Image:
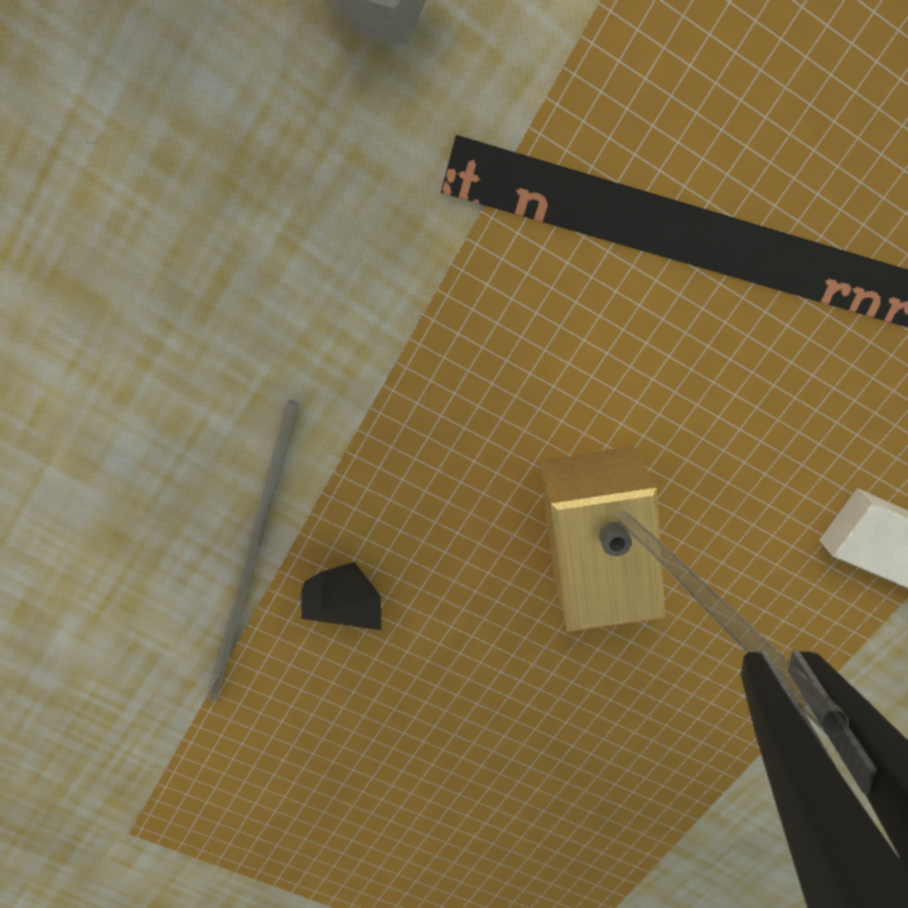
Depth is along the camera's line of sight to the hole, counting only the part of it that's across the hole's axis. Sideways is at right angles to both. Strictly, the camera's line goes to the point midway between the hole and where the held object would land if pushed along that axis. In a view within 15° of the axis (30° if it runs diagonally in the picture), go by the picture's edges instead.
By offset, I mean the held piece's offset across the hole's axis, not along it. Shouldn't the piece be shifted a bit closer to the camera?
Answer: No
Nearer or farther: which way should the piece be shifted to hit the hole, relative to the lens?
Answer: Farther
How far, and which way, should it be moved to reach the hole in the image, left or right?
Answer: 4.6 mm left
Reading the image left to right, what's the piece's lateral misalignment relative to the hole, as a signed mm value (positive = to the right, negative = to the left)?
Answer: +4.6 mm
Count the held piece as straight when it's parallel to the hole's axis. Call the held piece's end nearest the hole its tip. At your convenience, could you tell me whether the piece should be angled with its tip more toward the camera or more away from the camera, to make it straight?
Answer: Toward
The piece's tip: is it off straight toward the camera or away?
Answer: Away, by 13°.
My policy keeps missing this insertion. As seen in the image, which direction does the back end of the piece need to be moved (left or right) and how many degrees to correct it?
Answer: Left, 7 degrees
